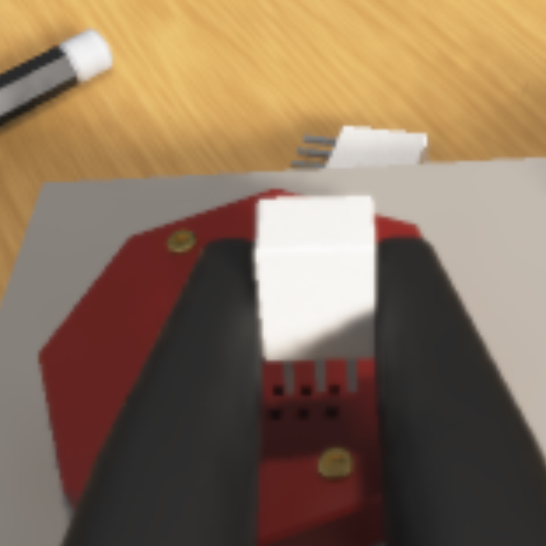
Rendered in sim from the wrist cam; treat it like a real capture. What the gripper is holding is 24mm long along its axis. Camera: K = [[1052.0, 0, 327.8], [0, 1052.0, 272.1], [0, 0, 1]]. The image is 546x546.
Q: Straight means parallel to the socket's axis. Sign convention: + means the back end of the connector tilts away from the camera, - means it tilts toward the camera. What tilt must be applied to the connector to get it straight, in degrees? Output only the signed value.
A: -3

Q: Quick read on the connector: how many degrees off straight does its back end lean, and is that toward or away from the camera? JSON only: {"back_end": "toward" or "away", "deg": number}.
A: {"back_end": "away", "deg": 3}

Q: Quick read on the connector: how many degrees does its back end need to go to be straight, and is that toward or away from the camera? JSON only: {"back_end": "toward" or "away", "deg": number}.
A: {"back_end": "toward", "deg": 3}

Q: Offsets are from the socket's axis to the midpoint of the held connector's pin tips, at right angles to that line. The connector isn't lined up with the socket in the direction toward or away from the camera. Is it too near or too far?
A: Too near

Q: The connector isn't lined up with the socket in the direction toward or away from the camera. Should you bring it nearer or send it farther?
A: Farther

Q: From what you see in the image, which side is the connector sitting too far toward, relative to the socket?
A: The right

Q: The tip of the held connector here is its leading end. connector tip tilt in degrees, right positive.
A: -7

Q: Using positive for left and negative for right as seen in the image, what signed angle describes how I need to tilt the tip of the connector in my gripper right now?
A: -7°
